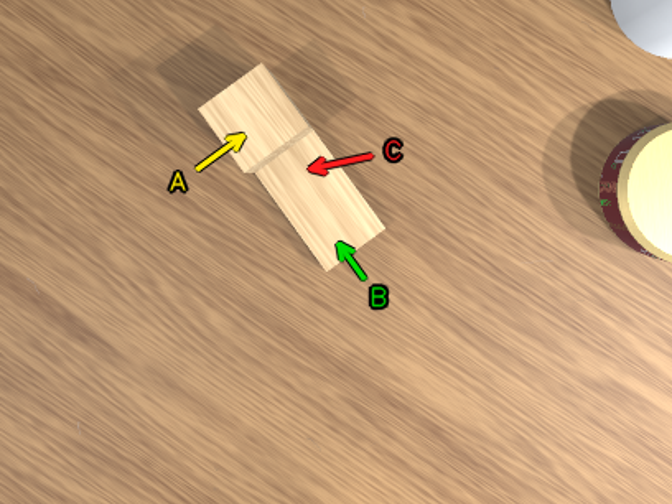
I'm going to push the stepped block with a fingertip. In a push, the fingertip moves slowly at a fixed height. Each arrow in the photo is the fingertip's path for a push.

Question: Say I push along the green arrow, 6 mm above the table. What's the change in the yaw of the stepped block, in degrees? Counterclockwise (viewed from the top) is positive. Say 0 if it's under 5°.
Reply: 0
